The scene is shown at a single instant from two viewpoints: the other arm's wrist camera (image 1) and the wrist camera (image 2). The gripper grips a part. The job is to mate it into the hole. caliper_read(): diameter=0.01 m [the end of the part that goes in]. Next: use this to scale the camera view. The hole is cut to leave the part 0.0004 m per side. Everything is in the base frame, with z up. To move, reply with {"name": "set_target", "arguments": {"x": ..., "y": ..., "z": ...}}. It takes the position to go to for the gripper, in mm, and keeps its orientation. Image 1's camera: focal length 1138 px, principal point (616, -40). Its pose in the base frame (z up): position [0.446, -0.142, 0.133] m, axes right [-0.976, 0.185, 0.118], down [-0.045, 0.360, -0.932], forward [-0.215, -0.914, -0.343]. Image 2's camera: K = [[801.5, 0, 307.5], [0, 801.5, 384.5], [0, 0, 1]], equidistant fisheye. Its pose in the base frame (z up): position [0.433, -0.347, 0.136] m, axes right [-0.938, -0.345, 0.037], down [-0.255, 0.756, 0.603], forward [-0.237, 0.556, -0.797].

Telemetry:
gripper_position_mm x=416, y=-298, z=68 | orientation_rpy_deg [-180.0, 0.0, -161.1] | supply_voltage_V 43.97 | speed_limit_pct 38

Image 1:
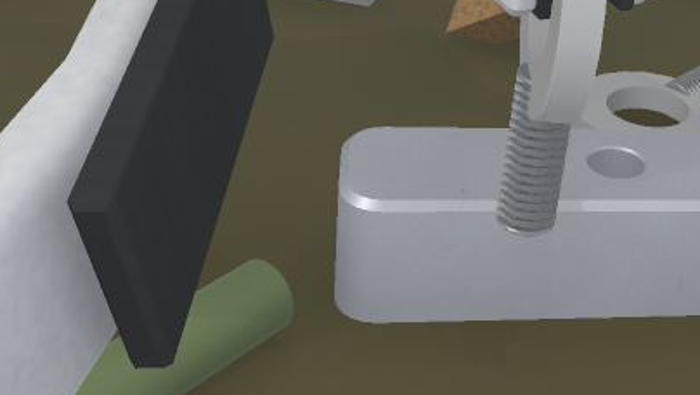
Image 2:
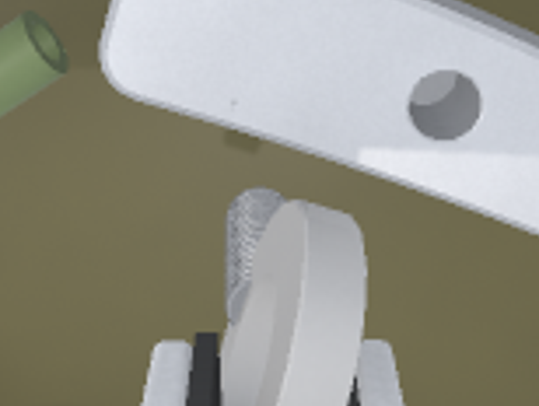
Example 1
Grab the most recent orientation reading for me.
[-180.0, 0.0, -161.1]

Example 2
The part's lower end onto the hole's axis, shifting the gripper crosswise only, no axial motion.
{"name": "set_target", "arguments": {"x": 396, "y": -322, "z": 68}}
